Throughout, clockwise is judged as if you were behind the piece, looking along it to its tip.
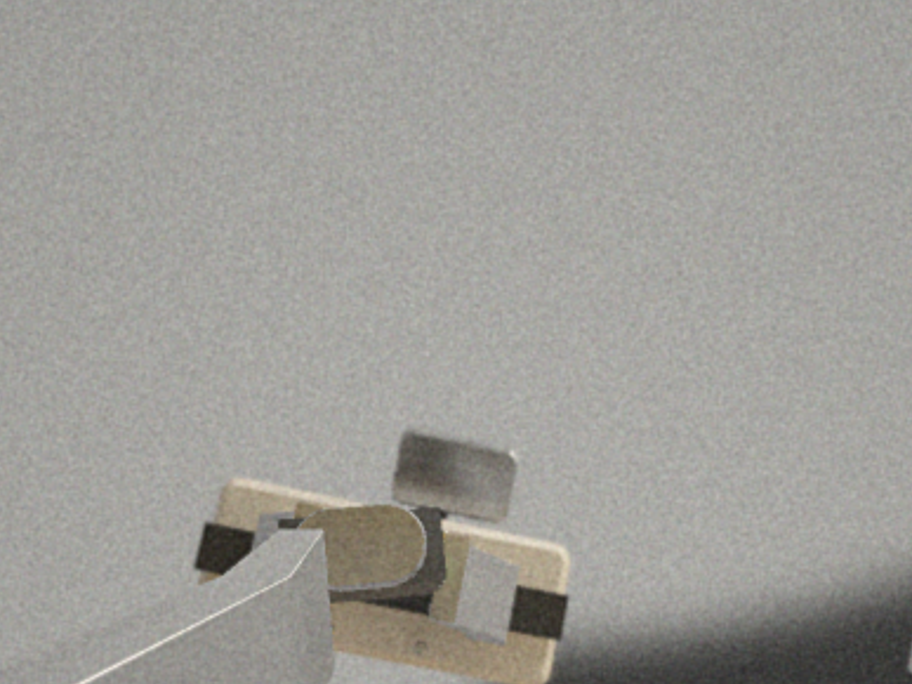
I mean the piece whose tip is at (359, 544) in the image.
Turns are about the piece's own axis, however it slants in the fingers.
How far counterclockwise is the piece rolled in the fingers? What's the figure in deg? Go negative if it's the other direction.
-17
